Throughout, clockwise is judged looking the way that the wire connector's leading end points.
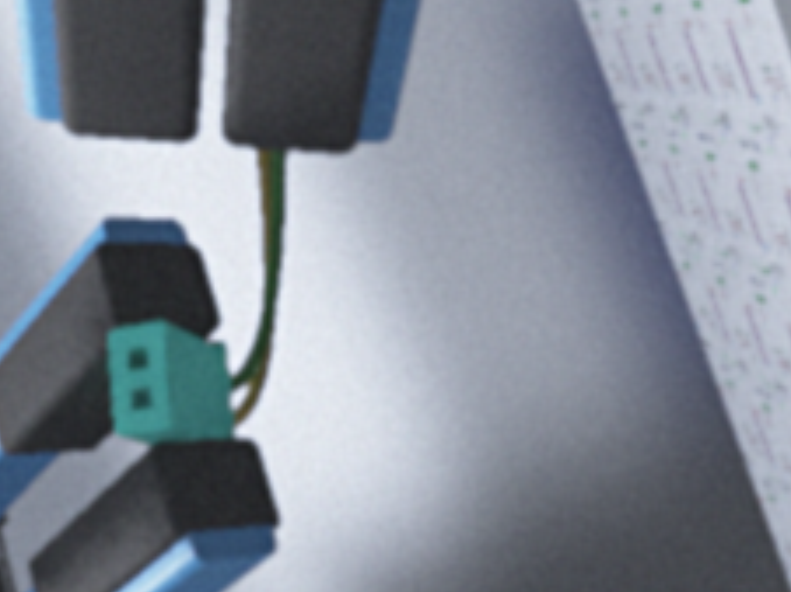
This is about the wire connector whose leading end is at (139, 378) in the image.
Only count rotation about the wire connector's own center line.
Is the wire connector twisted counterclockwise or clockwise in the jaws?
Counterclockwise
